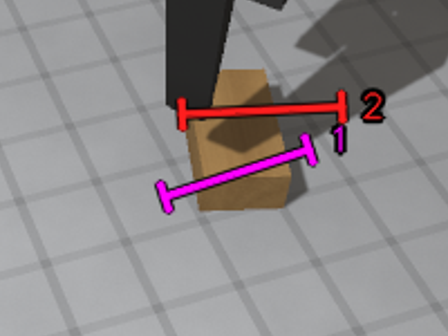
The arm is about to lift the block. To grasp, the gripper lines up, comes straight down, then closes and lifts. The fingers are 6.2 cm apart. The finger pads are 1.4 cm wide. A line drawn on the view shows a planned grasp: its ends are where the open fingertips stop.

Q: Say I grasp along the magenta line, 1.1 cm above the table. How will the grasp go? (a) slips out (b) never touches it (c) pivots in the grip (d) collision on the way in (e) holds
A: e
